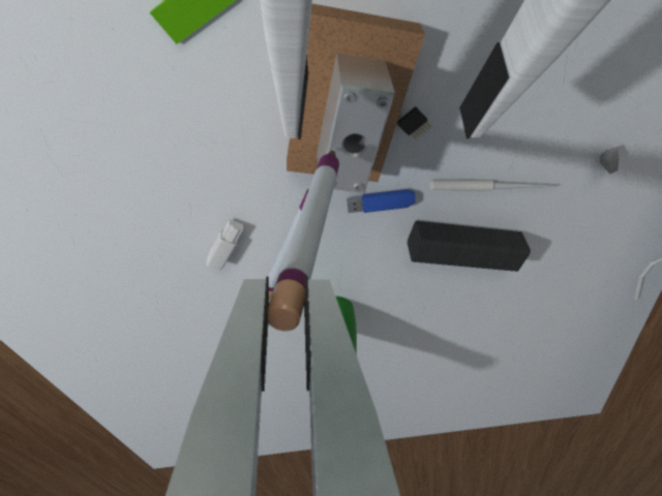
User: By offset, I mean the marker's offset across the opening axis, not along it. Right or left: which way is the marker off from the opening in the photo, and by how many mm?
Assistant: Left, 12.3 mm

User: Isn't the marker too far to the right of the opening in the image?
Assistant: No

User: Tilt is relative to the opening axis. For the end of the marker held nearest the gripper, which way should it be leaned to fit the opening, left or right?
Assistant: right

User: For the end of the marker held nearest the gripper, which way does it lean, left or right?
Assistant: left

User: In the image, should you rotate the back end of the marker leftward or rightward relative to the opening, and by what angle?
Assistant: Rightward, 8°

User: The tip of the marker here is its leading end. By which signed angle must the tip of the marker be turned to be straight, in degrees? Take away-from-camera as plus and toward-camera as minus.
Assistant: -14°

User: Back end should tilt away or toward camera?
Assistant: away

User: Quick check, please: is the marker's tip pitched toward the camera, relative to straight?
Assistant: No
